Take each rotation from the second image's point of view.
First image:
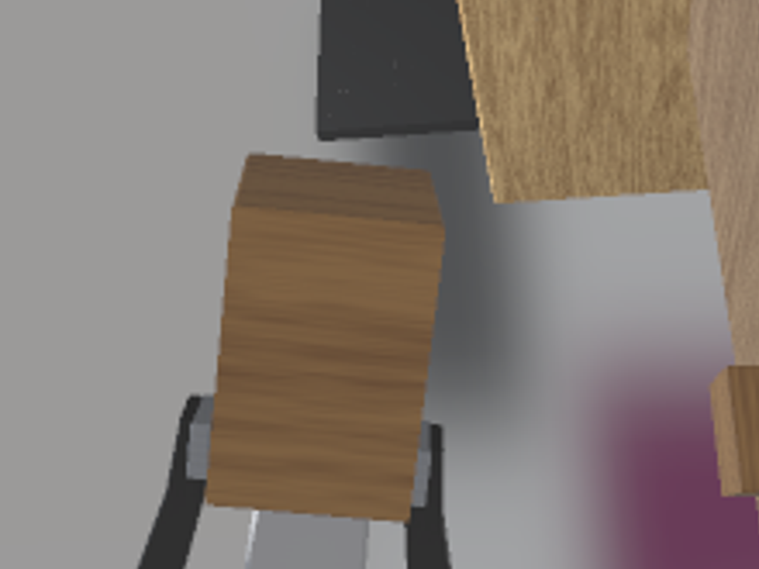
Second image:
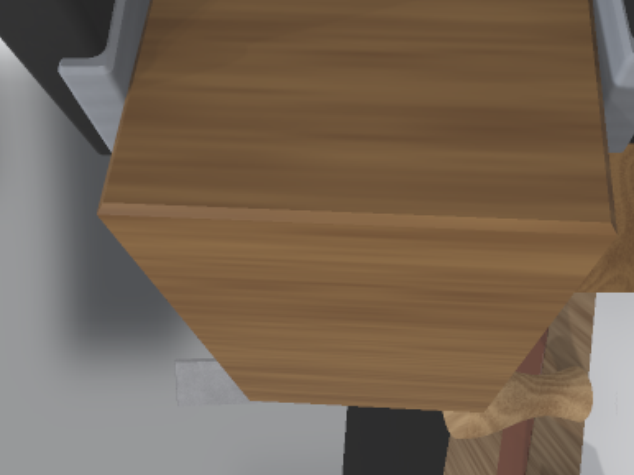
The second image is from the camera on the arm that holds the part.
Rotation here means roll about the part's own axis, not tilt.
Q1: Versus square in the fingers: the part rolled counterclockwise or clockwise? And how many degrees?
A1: 4° clockwise
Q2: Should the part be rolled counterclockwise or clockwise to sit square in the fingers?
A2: counterclockwise
